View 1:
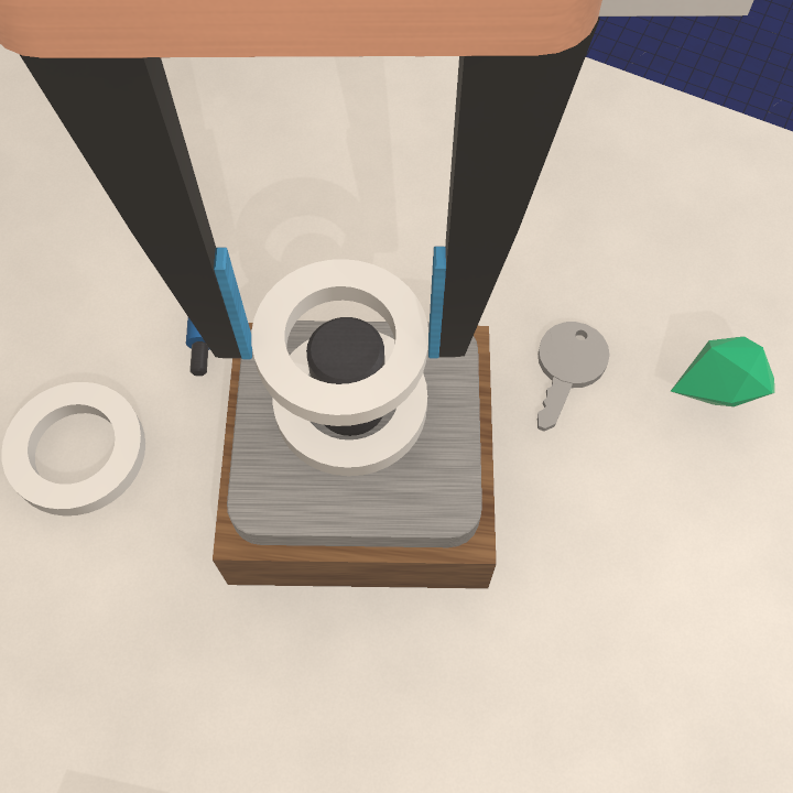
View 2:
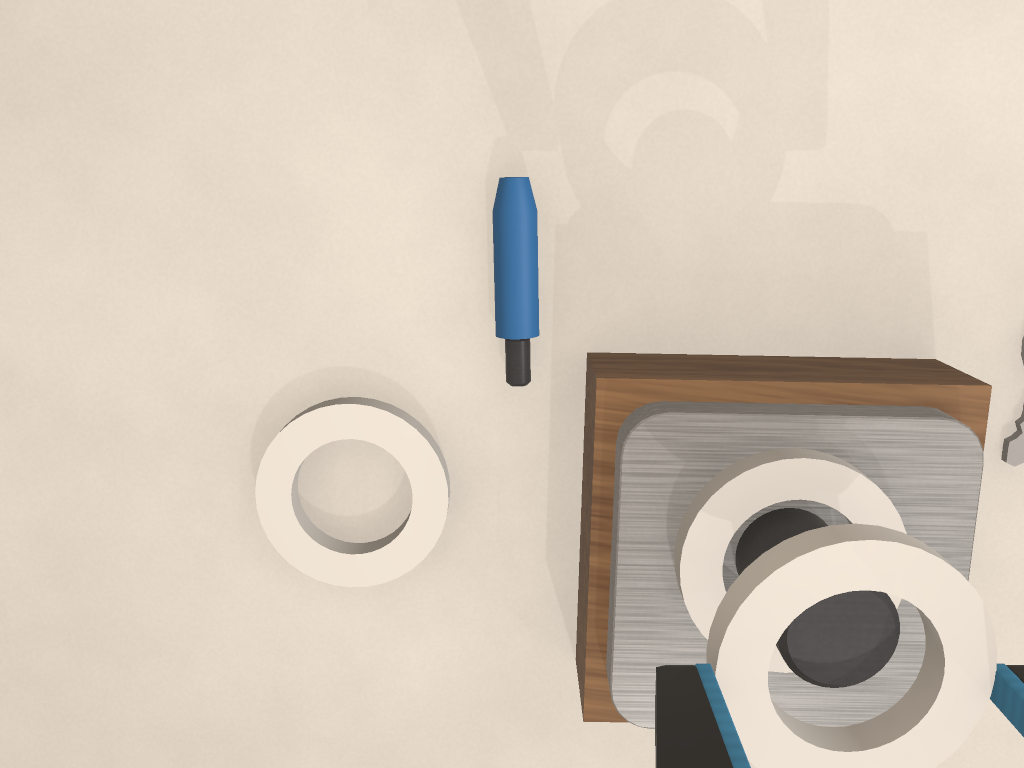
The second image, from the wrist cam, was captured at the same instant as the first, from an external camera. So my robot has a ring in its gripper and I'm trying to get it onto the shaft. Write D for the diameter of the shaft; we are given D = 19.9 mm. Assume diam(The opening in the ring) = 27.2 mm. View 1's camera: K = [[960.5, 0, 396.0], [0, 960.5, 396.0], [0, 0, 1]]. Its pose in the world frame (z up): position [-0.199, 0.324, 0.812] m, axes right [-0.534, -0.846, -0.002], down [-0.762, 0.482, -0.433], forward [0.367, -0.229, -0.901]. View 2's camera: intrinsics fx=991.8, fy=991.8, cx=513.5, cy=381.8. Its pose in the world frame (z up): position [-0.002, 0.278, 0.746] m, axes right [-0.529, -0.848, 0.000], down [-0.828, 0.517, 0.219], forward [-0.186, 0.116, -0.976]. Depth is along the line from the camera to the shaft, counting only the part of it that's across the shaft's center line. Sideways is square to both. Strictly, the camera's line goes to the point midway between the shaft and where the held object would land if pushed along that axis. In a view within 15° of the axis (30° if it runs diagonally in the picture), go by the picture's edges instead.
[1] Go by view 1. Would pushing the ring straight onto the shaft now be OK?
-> Yes. It's lined up and straight, so slide it straight on.
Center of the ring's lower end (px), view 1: [341, 347]
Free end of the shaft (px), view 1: [345, 348]
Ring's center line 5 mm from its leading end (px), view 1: [340, 337]
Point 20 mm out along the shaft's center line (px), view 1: [340, 307]
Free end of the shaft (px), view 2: [841, 636]
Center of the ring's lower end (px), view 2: [840, 650]
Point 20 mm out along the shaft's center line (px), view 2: [886, 702]
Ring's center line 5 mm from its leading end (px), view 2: [852, 666]
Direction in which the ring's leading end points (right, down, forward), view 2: [-0.03, -0.23, 0.97]
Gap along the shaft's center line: 3 mm
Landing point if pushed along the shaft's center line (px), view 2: [835, 642]
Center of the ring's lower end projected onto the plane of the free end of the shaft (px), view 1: [341, 352]

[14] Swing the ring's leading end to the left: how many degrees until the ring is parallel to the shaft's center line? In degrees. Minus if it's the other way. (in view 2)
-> -1
